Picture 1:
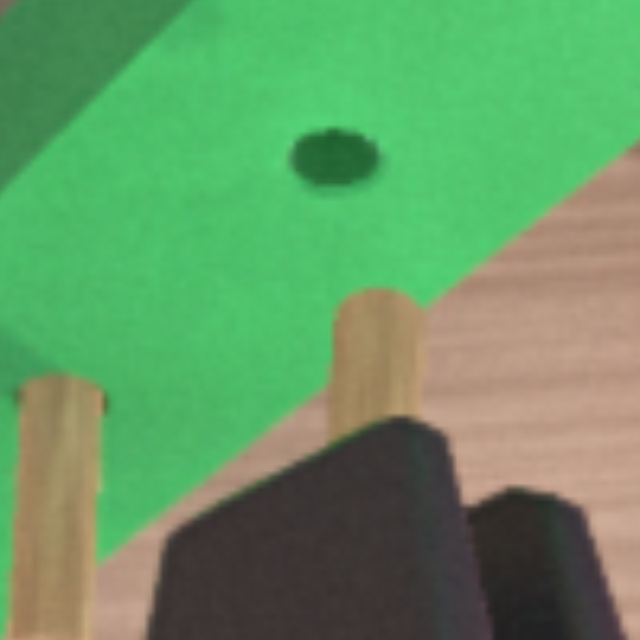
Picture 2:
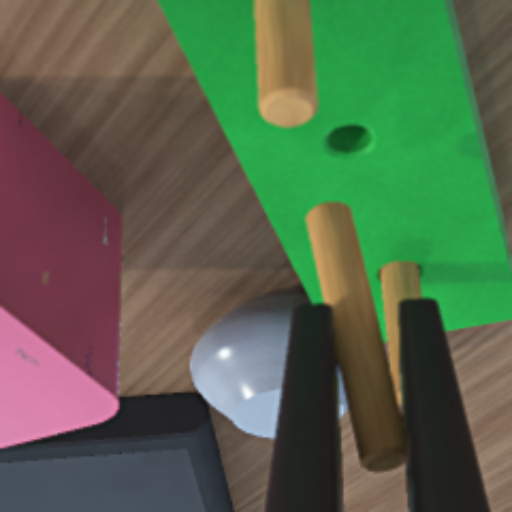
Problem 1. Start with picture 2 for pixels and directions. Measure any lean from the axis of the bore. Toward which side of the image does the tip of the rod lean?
Left
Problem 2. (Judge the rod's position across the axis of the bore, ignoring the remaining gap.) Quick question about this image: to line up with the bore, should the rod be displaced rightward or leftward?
It should be displaced rightward.
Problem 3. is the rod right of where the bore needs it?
no
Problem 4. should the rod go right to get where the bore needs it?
yes
